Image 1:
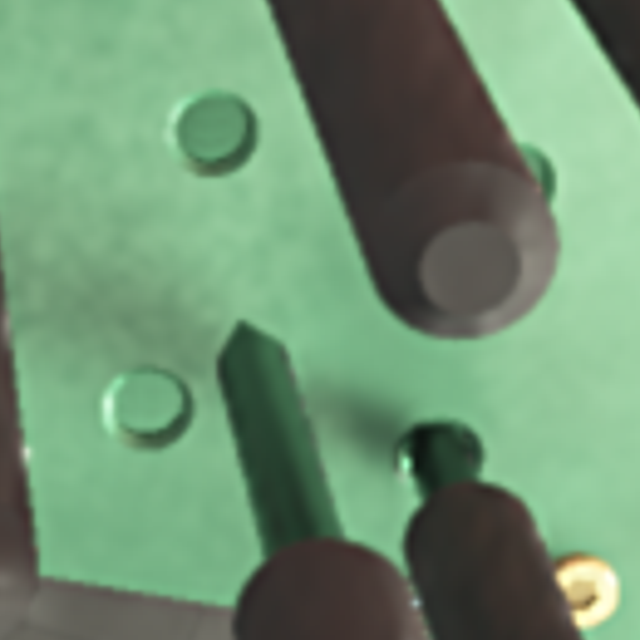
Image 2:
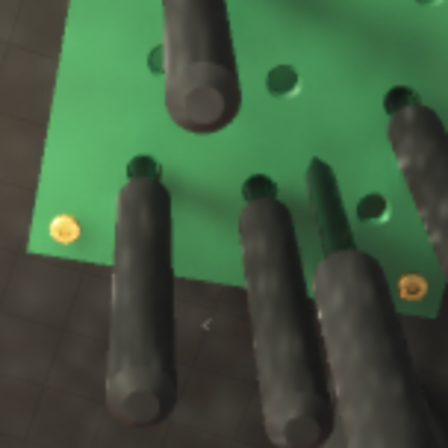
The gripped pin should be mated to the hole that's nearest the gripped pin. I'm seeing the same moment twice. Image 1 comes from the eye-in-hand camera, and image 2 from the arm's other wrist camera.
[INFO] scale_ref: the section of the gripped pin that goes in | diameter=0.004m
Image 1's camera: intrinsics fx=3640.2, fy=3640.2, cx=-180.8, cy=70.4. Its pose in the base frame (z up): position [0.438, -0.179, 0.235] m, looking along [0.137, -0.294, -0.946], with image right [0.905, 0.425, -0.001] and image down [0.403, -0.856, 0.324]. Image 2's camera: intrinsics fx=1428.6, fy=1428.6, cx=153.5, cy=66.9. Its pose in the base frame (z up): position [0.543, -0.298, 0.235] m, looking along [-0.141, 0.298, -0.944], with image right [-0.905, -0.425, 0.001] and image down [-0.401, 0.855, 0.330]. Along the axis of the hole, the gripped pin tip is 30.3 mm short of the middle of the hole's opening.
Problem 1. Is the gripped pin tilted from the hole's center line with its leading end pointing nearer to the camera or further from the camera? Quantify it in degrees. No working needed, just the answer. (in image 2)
nearer, 1°

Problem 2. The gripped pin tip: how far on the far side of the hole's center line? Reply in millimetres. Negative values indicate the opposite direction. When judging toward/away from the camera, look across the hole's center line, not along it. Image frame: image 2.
+0.5

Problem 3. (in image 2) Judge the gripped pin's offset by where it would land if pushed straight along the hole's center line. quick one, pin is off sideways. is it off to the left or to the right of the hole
to the right

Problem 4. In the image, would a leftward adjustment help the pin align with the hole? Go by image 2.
Yes
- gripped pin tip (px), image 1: (241, 324)
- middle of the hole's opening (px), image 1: (212, 133)
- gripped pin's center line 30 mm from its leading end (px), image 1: (310, 572)
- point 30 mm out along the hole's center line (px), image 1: (269, 324)
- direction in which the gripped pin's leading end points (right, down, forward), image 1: [0.00, -0.31, 0.95]
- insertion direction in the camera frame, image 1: [0.00, -0.32, 0.95]
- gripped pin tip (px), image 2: (314, 158)
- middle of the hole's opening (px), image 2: (284, 81)
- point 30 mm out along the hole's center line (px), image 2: (303, 156)
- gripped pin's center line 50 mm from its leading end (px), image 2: (368, 352)
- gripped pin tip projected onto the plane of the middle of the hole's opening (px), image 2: (294, 82)
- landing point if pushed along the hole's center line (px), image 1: (187, 132)
